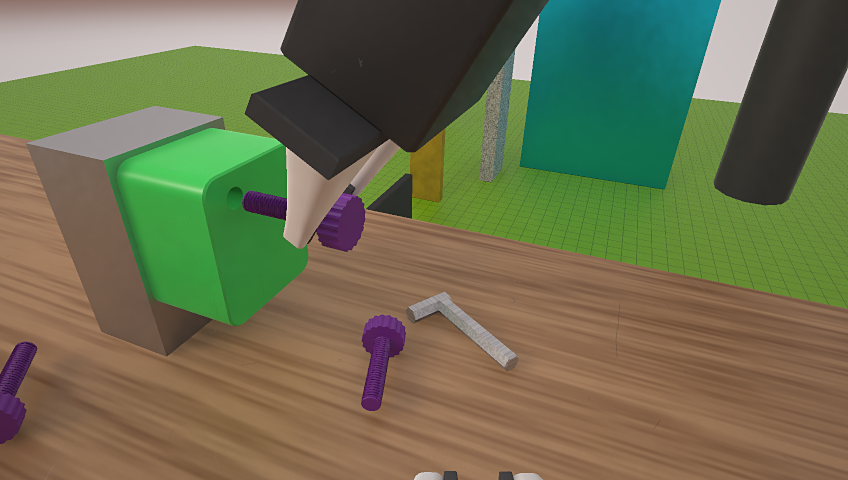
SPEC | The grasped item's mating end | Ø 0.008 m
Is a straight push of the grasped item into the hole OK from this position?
Yes. It's lined up and straight, so guide it straight in.
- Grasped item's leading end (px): (249, 200)
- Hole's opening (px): (235, 198)
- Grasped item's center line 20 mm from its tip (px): (295, 211)
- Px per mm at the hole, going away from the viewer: 1.9
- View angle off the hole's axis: 50 degrees
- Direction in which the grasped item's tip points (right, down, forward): [-0.93, -0.21, 0.31]
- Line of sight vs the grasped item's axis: 52 degrees
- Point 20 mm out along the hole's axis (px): (280, 208)
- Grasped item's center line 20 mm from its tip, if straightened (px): (295, 211)
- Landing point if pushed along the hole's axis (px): (234, 197)
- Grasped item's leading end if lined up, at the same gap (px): (249, 201)
